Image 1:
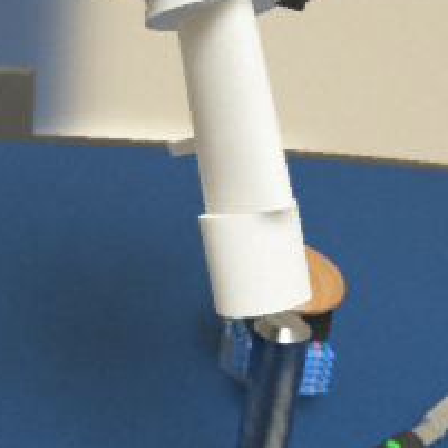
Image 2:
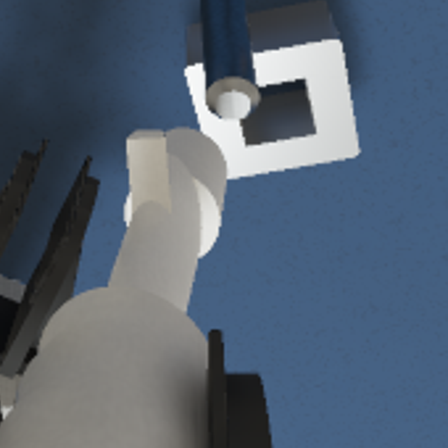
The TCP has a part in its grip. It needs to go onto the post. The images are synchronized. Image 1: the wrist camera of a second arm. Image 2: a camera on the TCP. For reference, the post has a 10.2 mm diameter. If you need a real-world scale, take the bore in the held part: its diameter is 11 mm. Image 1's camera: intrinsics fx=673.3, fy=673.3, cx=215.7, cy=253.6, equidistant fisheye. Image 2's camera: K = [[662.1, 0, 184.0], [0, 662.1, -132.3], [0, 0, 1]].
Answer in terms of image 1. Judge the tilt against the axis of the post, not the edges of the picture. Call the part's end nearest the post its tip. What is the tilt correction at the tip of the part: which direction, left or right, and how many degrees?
Left, 18°
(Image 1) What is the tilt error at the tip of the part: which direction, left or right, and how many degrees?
Right, 18°
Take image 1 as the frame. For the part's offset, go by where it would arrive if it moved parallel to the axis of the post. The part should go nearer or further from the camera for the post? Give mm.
Further, 11 mm.
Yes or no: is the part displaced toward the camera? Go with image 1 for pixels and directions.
Yes
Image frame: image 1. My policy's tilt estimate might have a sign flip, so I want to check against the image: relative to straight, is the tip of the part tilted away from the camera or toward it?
The tip is tilted toward the camera.
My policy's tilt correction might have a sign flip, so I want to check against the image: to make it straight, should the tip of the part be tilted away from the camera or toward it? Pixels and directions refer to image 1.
The tip should be tilted away from the camera.
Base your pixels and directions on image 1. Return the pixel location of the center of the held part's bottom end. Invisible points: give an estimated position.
(264, 304)
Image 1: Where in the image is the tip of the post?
(283, 319)
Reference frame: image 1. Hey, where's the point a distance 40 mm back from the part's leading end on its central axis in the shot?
(218, 47)
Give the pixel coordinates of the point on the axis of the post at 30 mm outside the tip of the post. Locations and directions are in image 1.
(309, 151)
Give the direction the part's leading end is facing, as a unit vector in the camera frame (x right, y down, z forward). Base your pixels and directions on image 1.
[0.18, 0.97, 0.15]
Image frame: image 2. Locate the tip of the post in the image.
(232, 105)
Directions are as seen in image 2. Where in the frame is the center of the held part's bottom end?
(185, 168)
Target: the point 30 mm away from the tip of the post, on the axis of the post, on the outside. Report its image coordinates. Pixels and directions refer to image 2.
(248, 256)
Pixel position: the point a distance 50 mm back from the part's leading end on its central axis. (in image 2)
(115, 413)
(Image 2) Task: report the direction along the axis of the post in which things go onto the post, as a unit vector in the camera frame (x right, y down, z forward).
[-0.01, -0.39, 0.92]
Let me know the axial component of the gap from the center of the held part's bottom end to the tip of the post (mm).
8 mm
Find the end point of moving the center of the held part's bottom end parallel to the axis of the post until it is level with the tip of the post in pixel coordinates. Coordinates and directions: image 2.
(185, 135)
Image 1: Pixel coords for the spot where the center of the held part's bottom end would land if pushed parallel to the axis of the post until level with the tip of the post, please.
(258, 346)
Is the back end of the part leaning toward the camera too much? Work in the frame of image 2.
Yes
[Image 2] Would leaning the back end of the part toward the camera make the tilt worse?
Yes
